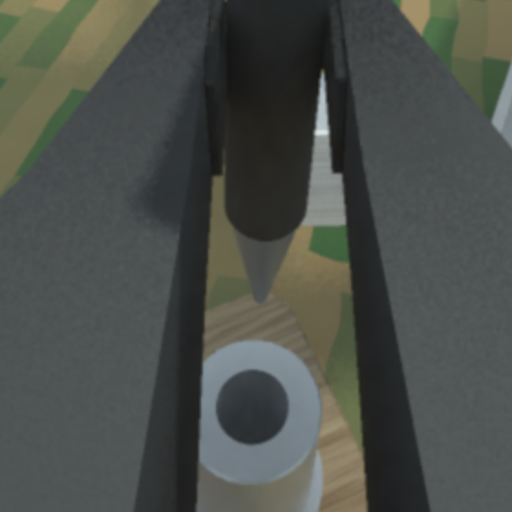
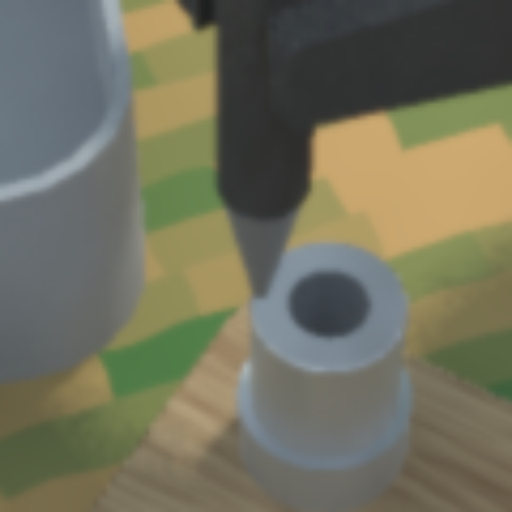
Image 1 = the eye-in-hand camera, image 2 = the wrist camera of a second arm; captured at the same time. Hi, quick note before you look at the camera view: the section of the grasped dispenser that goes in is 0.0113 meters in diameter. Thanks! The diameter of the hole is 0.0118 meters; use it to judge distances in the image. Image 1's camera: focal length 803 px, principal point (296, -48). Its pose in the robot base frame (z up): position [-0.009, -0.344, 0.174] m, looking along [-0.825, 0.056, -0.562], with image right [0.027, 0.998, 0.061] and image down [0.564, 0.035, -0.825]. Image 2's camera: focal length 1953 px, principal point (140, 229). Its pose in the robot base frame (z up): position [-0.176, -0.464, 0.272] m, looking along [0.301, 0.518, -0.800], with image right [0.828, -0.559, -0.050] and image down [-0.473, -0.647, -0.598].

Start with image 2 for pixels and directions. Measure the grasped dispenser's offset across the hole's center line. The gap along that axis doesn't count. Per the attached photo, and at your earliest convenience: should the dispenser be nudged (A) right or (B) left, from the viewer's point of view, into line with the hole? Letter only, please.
A
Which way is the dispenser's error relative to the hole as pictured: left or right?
Left
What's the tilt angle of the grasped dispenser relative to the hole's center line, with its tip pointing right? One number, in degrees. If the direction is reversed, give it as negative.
-1.0
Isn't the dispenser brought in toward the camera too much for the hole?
Yes
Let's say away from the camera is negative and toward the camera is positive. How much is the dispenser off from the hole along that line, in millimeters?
+6.6 mm
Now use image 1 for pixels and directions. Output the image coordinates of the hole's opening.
(252, 405)
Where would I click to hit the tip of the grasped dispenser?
(260, 297)
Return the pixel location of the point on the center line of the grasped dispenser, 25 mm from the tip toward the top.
(266, 201)
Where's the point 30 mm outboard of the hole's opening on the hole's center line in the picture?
(258, 297)
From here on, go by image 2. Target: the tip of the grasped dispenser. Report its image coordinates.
(260, 292)
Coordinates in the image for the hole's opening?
(328, 303)
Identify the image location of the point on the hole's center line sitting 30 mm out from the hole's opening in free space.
(335, 173)
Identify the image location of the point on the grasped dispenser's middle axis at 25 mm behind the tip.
(263, 177)
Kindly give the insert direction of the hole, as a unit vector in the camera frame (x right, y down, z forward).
[0.05, 0.60, 0.80]
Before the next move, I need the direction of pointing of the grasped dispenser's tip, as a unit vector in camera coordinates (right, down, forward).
[0.03, 0.61, 0.79]
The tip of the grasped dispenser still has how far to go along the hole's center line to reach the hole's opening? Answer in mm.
11.7 mm
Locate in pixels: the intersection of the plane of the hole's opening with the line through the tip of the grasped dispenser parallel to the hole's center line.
(260, 340)
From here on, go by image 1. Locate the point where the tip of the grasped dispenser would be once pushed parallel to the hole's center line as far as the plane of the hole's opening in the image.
(257, 336)
